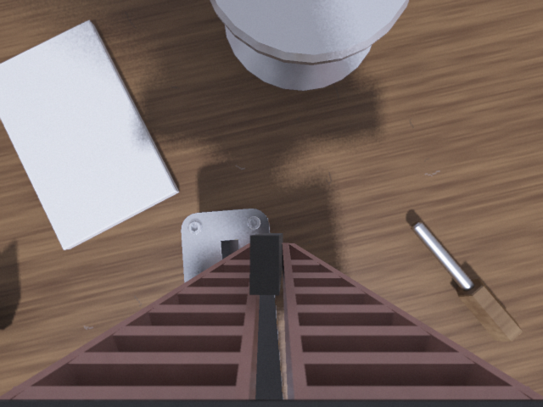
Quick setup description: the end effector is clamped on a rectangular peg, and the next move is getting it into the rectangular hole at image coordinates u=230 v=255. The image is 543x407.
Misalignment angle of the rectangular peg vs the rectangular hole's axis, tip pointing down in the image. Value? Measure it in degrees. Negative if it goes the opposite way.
2

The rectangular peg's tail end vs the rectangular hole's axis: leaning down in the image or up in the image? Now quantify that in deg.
Up, 2°

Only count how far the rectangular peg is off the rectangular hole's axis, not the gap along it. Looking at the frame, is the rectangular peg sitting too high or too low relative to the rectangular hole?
Too high

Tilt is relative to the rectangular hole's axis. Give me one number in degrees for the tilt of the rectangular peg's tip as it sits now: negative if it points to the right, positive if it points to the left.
-3°

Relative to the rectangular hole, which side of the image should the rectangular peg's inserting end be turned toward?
Left

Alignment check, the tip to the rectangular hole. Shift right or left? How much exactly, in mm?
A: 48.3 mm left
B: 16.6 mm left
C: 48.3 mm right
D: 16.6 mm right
B

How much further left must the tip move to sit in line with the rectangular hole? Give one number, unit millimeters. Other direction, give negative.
16.6

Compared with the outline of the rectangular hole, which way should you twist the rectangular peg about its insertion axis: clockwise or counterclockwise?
Twist it counterclockwise.

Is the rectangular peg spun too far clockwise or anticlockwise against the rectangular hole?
clockwise

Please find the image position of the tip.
(275, 248)

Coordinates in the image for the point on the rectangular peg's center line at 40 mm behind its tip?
(265, 262)

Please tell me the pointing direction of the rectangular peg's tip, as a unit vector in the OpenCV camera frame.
[0.06, 0.10, 0.99]

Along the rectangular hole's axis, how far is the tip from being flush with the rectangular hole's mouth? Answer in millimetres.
Hard to tell from nearly end-on: roughly 6 to 17 mm. A look from the side would help.

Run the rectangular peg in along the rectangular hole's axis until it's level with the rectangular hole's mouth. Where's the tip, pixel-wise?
(274, 245)
